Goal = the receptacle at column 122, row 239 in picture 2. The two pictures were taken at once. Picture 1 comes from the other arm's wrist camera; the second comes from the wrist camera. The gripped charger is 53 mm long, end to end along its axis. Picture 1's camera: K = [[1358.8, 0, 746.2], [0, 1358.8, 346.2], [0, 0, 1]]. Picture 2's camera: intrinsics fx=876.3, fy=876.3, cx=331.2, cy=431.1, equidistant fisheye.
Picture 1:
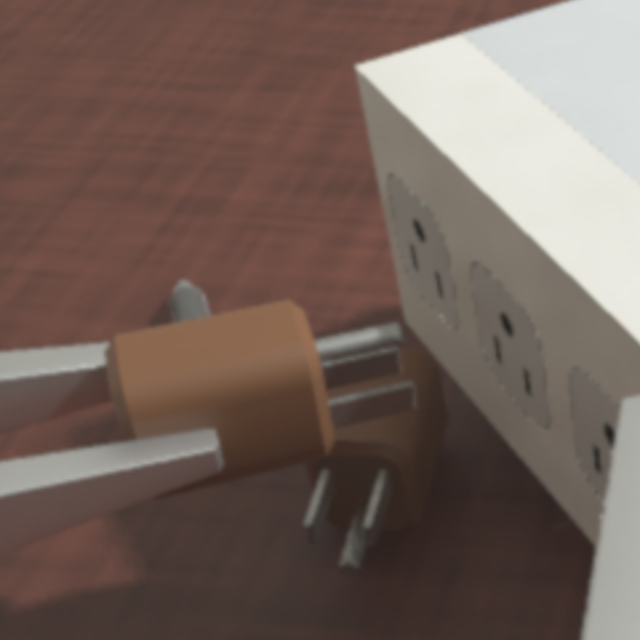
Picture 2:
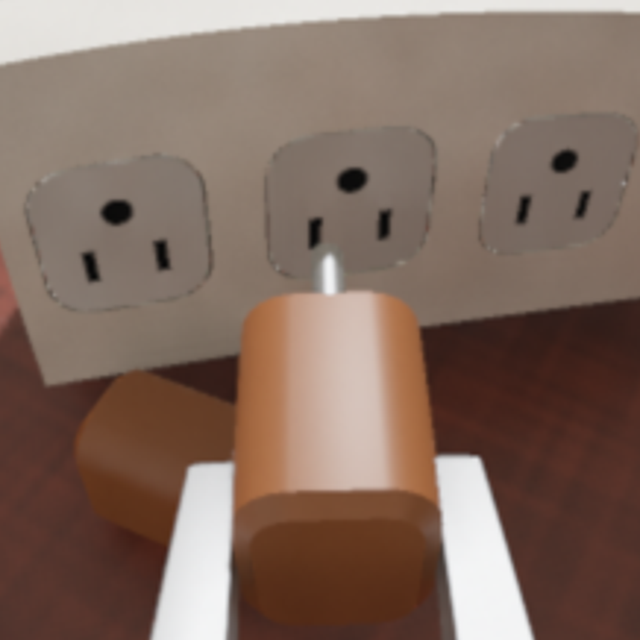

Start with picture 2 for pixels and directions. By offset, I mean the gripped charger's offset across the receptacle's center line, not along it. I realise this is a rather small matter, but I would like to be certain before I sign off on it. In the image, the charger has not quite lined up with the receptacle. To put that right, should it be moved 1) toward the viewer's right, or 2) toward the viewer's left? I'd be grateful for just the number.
2
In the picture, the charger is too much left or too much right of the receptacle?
Too much right
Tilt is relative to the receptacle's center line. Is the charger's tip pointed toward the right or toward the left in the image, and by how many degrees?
Toward the right, 11°
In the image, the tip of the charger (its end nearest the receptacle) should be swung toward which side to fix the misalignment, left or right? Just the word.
left
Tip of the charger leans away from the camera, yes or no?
Yes
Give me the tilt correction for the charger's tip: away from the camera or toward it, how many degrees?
Toward the camera, 4°
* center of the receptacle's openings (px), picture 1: (423, 252)
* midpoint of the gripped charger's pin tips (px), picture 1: (404, 356)
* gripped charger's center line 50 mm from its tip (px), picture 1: (141, 416)
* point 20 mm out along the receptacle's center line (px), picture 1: (338, 284)
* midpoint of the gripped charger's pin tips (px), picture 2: (327, 282)
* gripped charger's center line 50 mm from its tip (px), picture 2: (337, 553)
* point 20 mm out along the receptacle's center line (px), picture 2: (129, 320)
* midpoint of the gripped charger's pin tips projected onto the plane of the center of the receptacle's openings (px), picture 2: (303, 208)
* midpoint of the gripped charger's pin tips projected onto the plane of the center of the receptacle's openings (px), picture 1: (489, 321)
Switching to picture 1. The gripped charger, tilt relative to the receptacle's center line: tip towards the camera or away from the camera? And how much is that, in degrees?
towards, 7 deg
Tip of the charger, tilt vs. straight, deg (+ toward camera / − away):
7°
